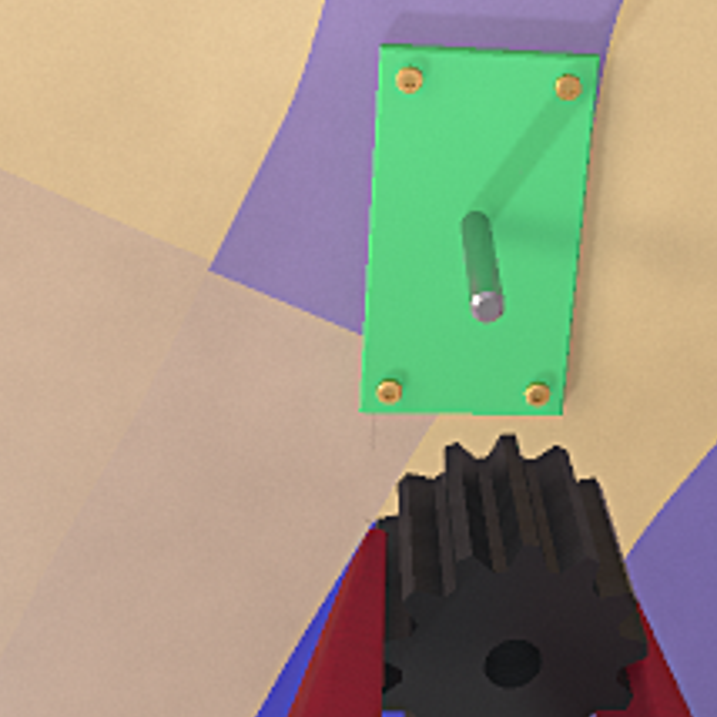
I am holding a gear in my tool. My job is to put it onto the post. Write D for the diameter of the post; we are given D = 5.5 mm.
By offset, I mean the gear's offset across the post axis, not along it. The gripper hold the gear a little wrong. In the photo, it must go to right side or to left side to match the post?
Right side
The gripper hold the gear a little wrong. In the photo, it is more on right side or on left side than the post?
Left side
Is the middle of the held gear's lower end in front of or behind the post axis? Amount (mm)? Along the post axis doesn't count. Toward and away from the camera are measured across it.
3 mm behind
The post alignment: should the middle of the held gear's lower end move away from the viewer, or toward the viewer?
Toward
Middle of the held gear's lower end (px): (493, 539)
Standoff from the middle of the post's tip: 44 mm
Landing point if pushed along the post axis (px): (469, 328)
